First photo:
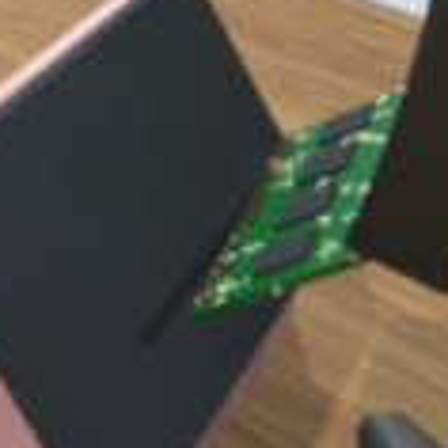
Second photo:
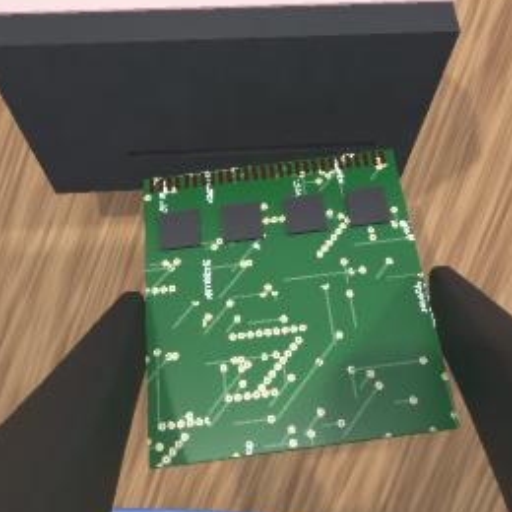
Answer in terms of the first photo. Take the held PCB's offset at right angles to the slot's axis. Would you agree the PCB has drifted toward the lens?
No
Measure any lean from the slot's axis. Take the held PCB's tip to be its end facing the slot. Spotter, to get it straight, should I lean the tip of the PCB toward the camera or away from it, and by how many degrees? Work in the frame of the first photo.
Away from the camera, 2°
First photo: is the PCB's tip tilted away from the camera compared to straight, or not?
no
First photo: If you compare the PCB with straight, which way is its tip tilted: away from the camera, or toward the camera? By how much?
Toward the camera, 2 degrees
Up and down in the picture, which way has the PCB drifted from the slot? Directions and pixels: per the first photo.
Up
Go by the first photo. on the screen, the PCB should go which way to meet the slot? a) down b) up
a
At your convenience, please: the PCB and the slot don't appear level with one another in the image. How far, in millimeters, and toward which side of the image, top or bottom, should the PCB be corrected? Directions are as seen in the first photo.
Toward the bottom, 3.2 mm
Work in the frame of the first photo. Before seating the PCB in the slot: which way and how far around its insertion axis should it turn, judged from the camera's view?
clockwise 4°
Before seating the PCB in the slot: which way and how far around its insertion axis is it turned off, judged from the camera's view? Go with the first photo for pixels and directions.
counterclockwise 4°
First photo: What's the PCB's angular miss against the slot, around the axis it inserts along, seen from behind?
4 degrees counterclockwise
